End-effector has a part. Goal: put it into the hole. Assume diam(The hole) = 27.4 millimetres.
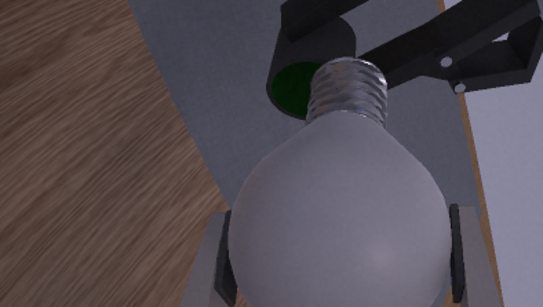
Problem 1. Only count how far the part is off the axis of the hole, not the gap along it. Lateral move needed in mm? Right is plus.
-13.5 mm
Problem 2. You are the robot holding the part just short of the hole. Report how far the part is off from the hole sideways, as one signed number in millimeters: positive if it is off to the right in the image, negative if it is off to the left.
+13.5 mm
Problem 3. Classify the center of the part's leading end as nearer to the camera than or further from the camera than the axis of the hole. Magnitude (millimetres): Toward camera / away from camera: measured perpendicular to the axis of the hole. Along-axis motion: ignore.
nearer, 9.8 mm
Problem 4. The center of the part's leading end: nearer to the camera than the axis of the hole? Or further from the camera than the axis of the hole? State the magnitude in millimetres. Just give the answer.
nearer, 9.8 mm
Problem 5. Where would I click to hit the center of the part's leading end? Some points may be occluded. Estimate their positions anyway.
(349, 84)
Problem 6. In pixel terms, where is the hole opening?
(309, 91)
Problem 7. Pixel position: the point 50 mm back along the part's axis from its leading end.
(341, 208)
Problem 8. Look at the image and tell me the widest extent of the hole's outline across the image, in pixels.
76 px
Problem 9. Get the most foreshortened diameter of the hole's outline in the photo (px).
55 px
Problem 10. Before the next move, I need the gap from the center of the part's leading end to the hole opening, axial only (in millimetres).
5.0 mm
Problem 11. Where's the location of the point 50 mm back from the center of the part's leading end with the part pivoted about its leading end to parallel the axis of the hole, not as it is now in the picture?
(341, 208)
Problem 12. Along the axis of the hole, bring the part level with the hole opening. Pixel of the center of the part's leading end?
(350, 74)
